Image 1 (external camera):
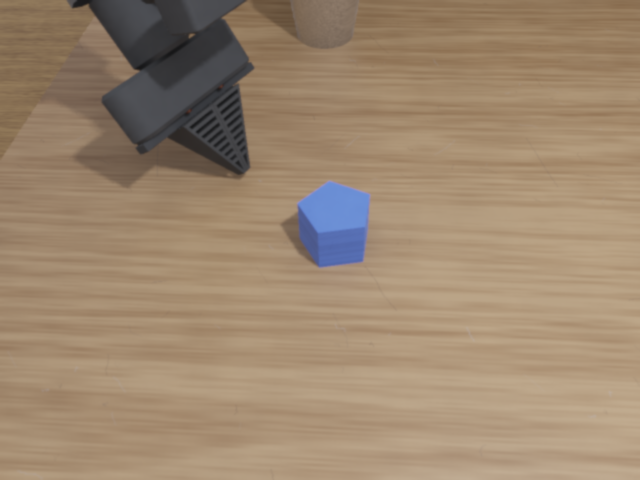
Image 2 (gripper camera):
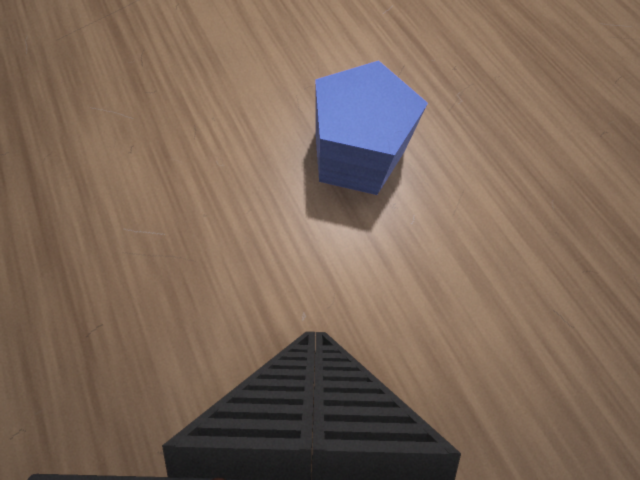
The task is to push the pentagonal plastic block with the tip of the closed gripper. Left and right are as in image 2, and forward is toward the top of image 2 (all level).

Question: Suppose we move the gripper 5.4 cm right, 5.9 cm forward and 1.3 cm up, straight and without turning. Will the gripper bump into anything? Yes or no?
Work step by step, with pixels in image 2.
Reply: Path of the gripper's tip: (315, 339) to (448, 188)
Height above the table: 0.9 cm to 2.2 cm
Nothing is in the way.
Answer: No

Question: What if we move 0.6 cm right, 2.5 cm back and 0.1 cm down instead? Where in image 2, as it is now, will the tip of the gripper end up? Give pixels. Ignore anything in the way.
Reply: (332, 411)
